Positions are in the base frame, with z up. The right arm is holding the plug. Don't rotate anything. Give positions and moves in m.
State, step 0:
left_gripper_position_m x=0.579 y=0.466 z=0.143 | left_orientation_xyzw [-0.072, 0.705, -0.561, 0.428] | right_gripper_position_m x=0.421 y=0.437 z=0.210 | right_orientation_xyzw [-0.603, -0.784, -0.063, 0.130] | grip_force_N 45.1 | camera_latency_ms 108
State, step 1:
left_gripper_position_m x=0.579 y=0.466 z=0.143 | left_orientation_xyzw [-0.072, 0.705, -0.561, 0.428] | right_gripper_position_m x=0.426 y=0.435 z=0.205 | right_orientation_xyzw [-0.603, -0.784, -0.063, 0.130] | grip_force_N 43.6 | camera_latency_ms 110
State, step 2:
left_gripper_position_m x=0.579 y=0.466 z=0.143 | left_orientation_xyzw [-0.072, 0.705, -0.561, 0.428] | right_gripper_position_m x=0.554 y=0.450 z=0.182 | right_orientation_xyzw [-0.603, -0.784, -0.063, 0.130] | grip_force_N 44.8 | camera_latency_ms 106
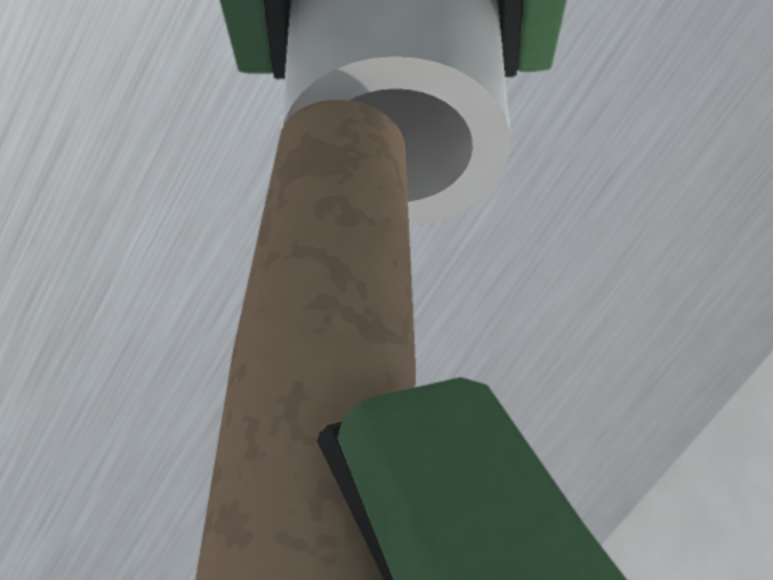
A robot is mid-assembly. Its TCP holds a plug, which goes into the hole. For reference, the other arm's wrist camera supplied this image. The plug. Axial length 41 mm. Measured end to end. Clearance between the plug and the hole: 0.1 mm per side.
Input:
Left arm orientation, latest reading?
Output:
[-0.072, 0.705, -0.561, 0.428]
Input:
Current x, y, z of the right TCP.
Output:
x=0.554 y=0.450 z=0.182
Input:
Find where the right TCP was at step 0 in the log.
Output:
x=0.421 y=0.437 z=0.210
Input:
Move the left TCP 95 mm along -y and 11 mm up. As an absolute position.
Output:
x=0.579 y=0.371 z=0.154
